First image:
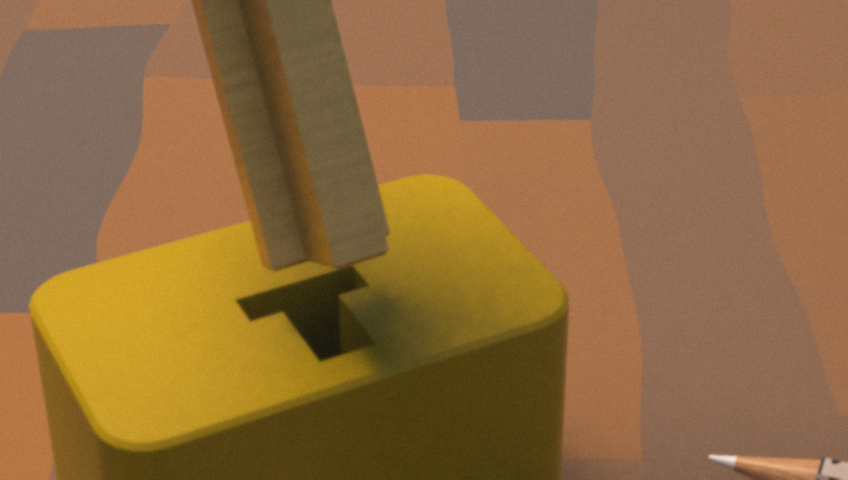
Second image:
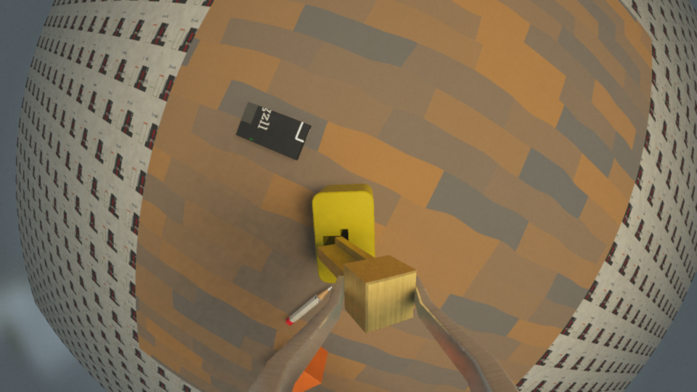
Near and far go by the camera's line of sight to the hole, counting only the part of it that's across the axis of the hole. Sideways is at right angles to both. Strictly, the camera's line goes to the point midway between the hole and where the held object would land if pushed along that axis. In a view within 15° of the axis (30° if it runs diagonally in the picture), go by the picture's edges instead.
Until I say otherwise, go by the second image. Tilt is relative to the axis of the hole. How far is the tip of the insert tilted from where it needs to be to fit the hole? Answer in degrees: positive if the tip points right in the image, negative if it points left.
-25°
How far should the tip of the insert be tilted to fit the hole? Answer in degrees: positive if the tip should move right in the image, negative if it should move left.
+25°
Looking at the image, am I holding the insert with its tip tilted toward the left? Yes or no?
Yes
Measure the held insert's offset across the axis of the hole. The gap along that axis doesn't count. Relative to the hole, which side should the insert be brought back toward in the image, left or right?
Right
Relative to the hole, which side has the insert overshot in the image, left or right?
Left
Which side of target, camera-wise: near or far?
Far.
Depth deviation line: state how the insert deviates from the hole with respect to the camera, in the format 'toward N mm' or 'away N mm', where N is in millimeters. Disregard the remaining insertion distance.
away 4 mm
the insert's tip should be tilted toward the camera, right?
yes
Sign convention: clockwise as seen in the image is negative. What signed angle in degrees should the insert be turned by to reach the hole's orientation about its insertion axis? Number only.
2
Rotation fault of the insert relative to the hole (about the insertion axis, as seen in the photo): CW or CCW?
CW
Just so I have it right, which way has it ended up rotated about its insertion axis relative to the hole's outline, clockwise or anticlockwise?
Clockwise
